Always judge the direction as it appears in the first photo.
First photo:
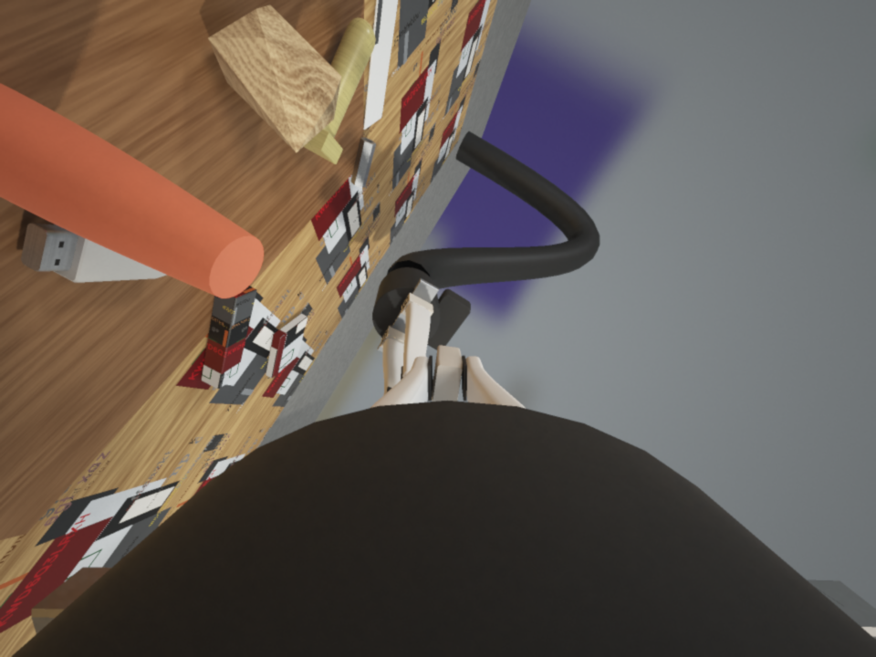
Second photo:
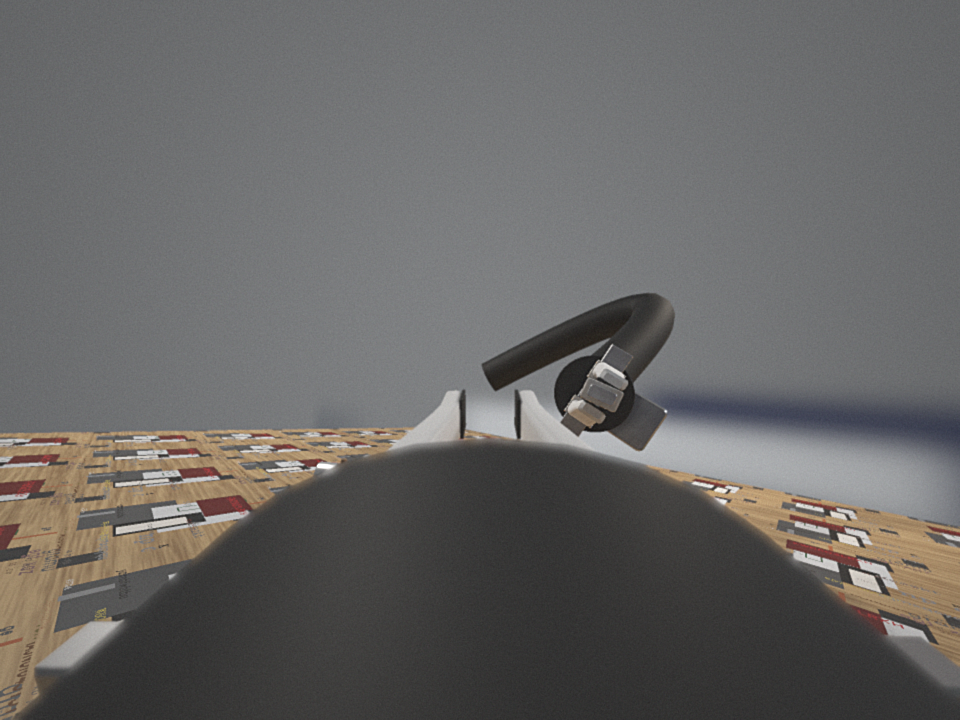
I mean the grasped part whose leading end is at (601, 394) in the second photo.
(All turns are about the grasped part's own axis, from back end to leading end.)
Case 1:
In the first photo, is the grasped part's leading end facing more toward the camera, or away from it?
Away
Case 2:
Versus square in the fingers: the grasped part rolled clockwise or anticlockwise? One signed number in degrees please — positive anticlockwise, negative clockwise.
-8
